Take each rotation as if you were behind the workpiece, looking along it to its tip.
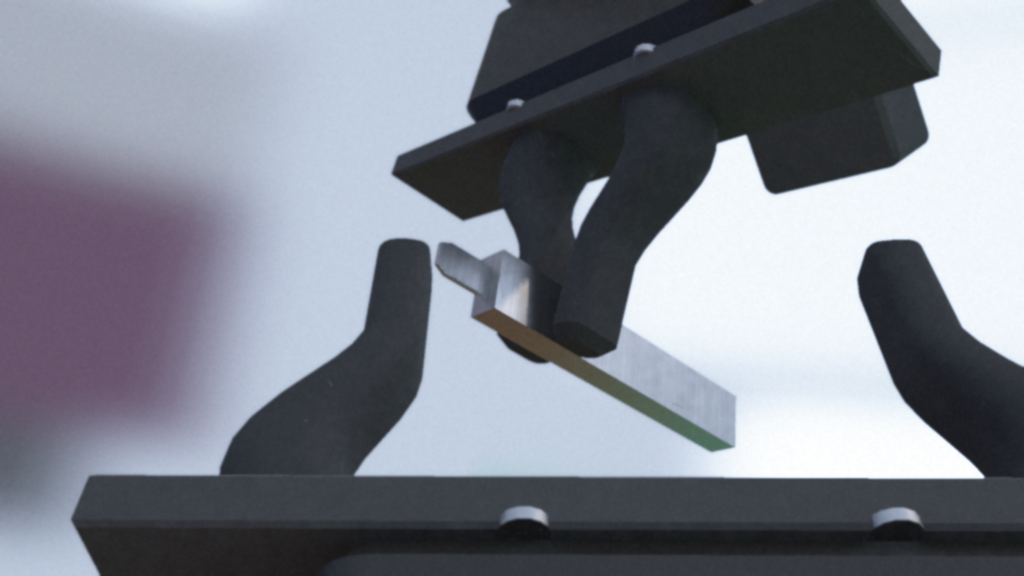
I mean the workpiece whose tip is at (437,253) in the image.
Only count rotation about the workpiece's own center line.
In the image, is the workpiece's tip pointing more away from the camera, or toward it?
toward
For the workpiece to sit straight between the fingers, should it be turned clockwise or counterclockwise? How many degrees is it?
counterclockwise, 10°
